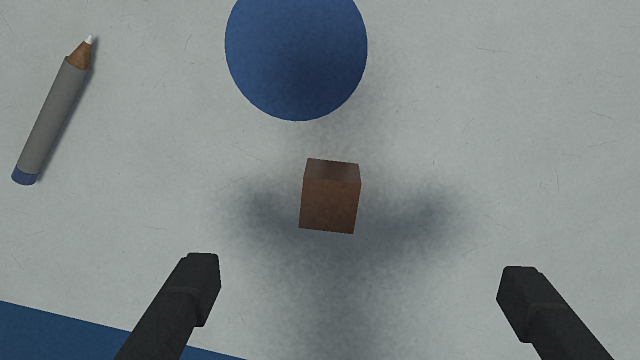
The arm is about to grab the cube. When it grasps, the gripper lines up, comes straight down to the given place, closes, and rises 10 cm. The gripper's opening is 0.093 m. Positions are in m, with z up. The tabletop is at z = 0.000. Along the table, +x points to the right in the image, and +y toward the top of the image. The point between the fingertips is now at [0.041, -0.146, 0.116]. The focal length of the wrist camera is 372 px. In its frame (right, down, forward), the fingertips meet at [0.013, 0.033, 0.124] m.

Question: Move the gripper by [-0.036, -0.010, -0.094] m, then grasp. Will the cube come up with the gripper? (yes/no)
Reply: yes

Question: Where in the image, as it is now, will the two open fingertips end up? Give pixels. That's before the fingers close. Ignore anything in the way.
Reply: [207, 186] and [366, 192]
